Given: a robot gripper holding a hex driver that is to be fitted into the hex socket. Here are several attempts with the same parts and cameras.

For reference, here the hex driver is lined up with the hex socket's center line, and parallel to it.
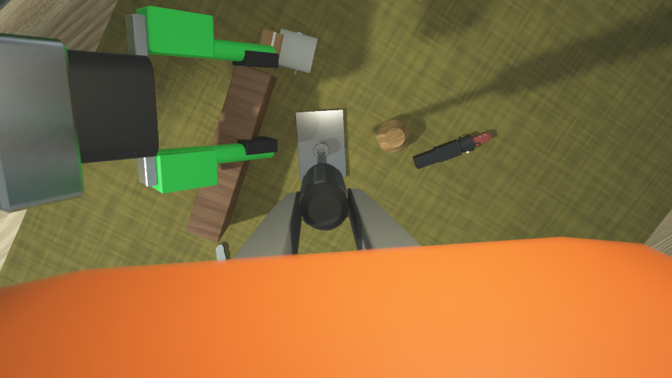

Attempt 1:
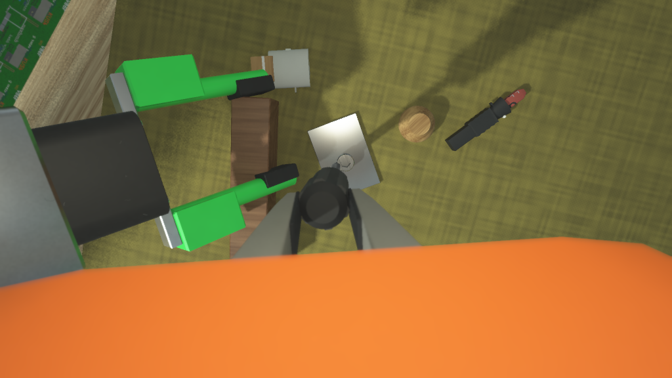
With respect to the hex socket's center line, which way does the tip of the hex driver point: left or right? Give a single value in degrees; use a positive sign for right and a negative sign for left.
2.5
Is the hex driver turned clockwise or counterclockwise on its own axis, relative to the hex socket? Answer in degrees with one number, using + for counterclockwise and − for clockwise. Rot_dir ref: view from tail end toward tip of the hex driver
-17.1
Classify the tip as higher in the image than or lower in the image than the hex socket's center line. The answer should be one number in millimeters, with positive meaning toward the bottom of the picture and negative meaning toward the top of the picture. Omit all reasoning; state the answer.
2.4
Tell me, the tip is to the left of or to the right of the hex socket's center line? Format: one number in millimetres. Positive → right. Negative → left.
-6.1

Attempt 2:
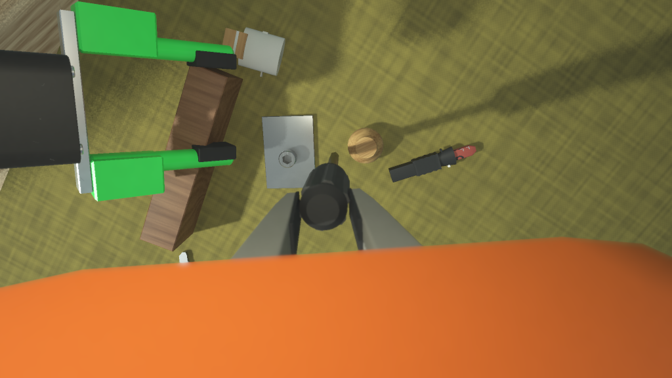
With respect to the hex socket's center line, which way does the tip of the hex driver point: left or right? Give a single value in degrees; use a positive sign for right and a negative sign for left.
0.0
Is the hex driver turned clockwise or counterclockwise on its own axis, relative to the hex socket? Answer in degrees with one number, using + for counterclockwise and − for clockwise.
-19.2
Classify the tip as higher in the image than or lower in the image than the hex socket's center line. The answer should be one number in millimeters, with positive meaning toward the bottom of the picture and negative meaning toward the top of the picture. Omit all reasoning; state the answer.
-3.0
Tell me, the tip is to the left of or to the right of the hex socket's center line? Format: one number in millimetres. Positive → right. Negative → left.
31.9

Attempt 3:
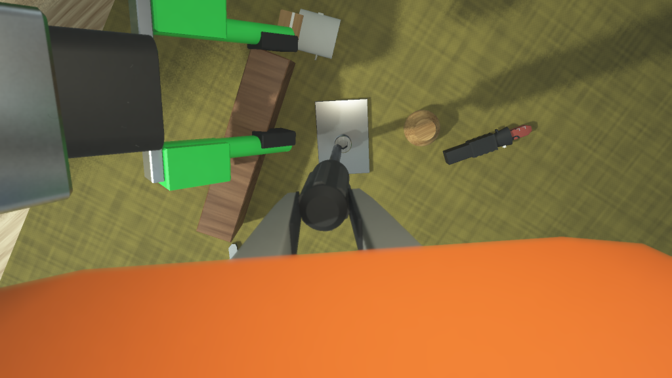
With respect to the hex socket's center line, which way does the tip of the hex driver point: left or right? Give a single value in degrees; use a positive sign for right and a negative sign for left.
3.5
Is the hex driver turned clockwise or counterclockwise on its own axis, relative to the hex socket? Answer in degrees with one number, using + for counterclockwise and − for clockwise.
0.5
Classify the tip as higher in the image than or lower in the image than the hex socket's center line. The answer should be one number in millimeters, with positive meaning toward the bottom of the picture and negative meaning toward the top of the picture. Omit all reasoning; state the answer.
2.1
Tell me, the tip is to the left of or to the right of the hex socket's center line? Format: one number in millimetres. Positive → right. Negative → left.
-3.5

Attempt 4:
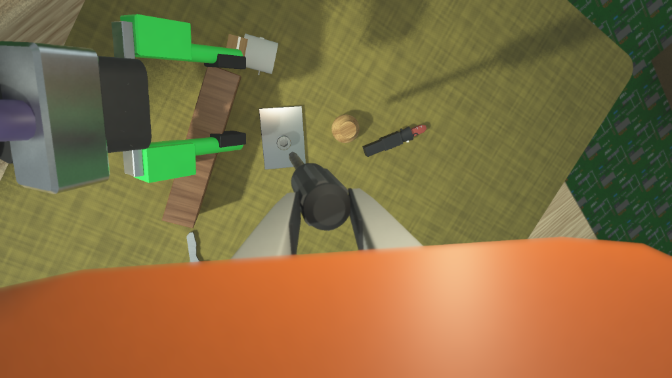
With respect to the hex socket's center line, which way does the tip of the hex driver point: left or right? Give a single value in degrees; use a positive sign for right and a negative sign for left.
-0.2
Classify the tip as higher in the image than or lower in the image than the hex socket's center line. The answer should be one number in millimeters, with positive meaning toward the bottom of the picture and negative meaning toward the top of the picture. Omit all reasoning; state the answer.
-0.3
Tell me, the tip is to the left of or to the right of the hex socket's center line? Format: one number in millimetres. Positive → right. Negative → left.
0.1

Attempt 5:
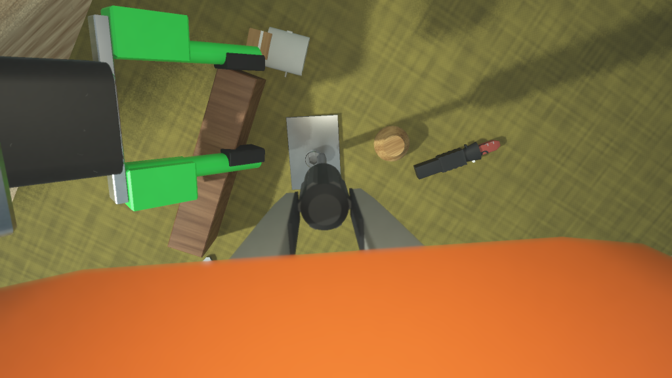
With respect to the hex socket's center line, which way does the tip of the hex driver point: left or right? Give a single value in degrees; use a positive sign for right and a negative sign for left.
-1.6
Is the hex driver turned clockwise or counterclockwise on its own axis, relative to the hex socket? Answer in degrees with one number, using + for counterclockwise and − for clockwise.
22.1
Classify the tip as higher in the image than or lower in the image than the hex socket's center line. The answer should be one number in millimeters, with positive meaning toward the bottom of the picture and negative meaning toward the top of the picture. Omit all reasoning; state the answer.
-2.7
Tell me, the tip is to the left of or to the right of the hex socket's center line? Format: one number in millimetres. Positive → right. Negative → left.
5.3

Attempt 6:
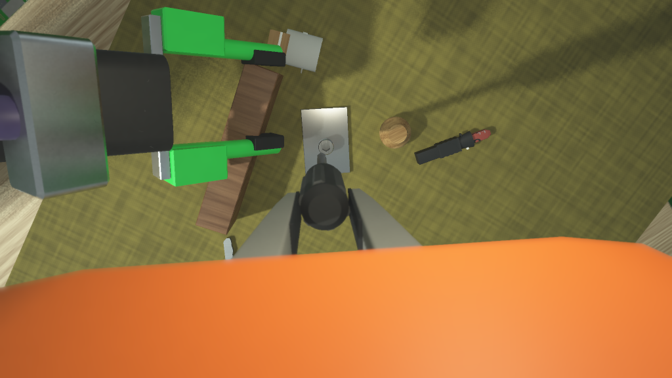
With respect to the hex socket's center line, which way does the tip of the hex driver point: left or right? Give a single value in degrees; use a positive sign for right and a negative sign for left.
0.0
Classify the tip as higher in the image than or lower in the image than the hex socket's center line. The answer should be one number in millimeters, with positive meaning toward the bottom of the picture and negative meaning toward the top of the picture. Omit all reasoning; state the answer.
1.4
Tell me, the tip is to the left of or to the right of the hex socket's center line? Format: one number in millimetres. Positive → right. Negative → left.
-3.6

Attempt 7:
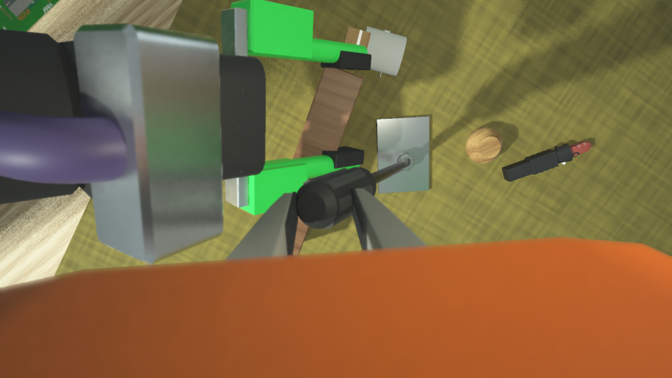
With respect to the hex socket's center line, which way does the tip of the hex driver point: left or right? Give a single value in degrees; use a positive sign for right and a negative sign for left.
28.1
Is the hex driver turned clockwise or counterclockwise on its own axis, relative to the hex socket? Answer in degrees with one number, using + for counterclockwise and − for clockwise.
20.4
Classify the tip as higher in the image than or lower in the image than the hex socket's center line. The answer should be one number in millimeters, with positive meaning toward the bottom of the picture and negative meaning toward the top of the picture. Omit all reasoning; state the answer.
1.1
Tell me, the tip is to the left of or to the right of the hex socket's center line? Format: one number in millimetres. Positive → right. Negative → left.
-4.0
